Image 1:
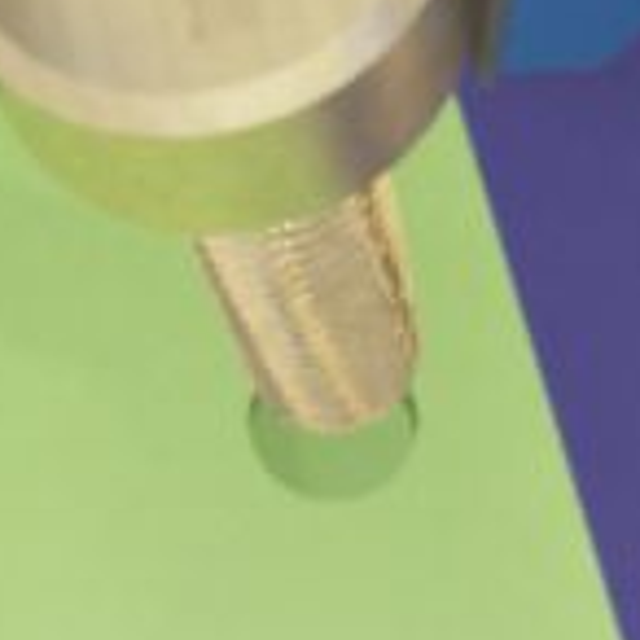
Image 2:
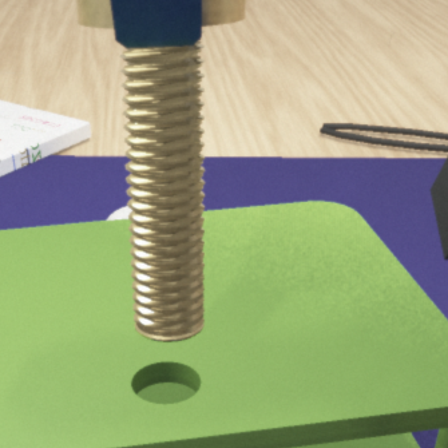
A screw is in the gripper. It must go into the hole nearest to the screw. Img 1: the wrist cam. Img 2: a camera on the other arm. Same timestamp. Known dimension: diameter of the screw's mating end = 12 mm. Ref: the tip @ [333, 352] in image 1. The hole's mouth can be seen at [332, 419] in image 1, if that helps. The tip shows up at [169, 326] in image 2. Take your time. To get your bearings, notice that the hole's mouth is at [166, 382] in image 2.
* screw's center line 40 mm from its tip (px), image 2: [162, 71]
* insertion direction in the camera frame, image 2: [0.03, 0.80, 0.59]
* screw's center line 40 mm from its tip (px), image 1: [248, 75]
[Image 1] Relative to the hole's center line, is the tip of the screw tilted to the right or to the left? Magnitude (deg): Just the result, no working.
right, 7°
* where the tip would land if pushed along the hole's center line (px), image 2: [171, 382]
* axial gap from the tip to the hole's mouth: 11.6 mm
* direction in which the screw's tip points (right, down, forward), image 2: [0.03, 0.87, 0.50]
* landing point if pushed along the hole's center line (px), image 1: [332, 408]
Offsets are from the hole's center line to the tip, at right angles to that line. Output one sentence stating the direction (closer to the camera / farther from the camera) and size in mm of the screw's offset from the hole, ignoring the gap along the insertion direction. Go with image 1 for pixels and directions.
The screw is 0.9 mm farther from the camera.
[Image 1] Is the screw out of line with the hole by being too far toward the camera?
No
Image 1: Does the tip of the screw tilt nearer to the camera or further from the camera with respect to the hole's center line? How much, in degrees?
further, 1°
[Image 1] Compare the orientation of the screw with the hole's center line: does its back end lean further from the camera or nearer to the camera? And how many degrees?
nearer, 1°
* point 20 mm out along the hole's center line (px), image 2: [162, 282]
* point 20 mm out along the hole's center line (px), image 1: [335, 318]
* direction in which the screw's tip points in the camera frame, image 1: [0.15, 0.34, 0.93]
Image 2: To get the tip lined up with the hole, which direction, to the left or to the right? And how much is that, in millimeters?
left, 0.9 mm
